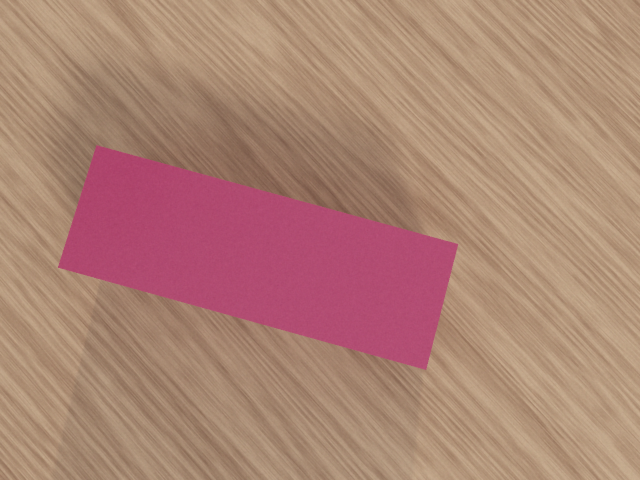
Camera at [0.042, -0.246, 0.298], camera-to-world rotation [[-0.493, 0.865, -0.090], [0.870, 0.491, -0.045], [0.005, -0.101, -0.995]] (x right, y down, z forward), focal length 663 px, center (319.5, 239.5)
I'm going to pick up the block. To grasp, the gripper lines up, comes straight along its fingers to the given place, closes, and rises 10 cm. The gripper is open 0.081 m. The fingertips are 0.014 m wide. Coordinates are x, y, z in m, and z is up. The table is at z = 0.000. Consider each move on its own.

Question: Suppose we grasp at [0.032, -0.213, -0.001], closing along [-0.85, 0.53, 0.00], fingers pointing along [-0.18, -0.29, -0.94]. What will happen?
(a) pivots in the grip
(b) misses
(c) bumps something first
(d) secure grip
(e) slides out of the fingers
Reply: c

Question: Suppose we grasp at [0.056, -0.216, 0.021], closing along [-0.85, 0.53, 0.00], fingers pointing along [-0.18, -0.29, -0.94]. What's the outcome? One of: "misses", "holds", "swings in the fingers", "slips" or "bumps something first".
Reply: slips

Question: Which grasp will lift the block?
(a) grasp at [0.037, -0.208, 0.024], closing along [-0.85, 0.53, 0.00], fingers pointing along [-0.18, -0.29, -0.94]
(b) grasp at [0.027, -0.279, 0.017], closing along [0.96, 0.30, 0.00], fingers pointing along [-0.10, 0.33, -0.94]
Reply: (b)
